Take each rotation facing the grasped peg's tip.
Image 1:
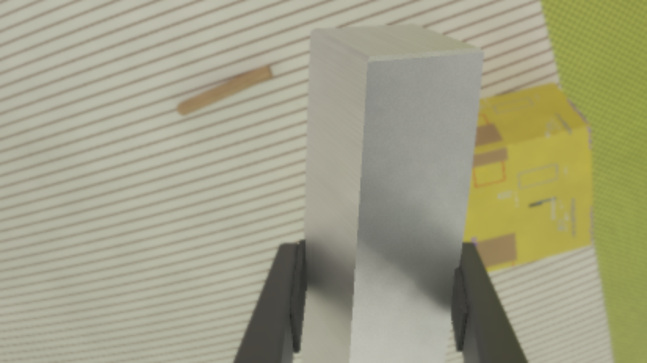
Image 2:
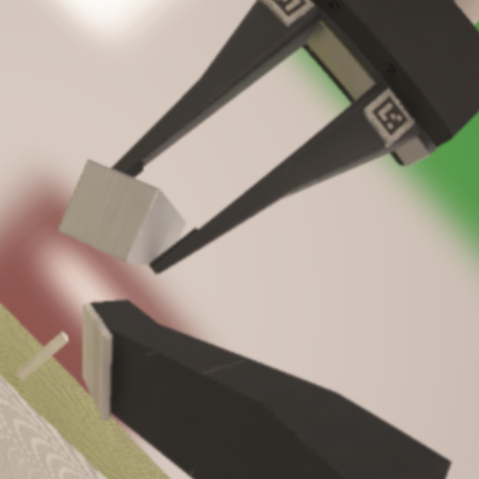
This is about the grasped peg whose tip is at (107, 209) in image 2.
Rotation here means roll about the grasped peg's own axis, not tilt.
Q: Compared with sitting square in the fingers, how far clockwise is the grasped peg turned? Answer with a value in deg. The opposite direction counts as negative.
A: -27.6

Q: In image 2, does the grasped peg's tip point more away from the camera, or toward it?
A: Toward

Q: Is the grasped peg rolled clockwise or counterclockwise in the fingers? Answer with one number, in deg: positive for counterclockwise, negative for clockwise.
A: 27.6
